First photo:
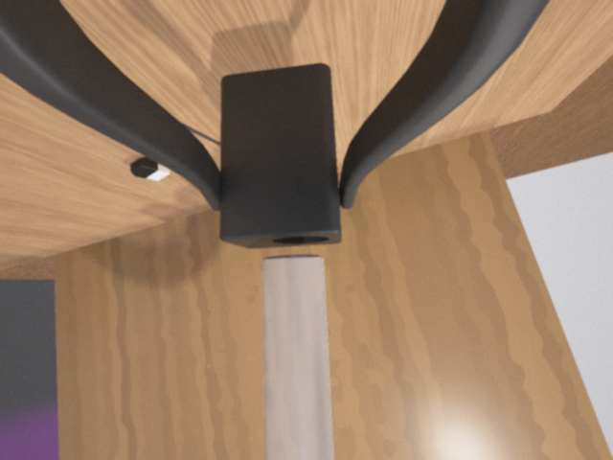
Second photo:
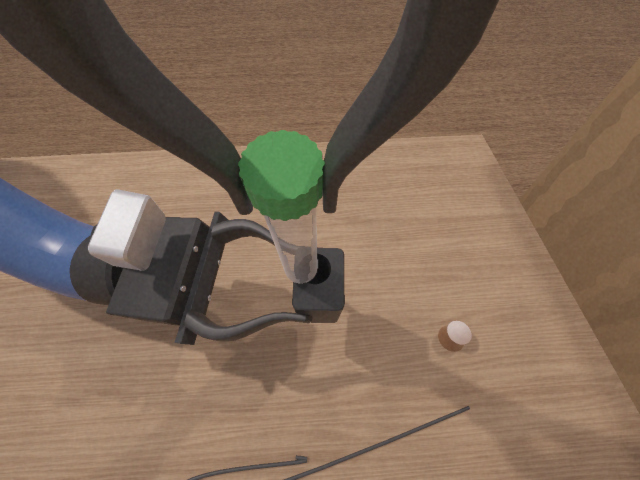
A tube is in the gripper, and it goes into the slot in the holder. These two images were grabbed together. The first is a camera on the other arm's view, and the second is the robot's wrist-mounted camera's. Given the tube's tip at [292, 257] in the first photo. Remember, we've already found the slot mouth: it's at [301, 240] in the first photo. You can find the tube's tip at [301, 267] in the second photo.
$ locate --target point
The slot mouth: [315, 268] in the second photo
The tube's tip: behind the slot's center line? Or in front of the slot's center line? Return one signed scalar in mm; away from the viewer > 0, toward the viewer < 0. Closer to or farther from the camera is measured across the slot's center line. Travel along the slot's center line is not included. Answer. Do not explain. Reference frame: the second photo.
-0.6
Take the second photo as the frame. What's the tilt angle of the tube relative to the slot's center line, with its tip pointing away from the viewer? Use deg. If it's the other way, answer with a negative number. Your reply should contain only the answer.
0.1
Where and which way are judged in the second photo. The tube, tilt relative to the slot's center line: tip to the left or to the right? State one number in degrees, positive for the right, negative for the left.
0.2
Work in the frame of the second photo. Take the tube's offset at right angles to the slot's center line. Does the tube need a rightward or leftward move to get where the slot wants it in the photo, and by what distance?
Rightward, 10.1 mm
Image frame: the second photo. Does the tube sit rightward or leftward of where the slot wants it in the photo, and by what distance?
Leftward, 10.1 mm
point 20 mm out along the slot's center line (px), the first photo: [303, 289]
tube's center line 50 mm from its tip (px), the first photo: [297, 400]
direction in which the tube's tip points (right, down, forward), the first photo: [-0.04, -0.98, 0.17]
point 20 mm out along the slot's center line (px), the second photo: [314, 259]
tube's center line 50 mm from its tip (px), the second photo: [295, 240]
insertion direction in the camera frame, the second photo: [-0.02, 0.39, 0.92]
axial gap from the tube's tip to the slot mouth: 7.5 mm
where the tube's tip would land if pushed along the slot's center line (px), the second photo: [301, 270]
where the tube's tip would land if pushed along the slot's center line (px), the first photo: [292, 237]
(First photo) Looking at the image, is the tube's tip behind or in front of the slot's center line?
in front
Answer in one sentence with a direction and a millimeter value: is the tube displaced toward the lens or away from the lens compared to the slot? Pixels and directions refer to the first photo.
It is displaced 9.5 mm toward the lens.
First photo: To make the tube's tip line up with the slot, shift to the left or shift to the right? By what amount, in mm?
right, 3.5 mm
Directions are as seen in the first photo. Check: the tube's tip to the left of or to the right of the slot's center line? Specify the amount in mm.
left, 3.5 mm
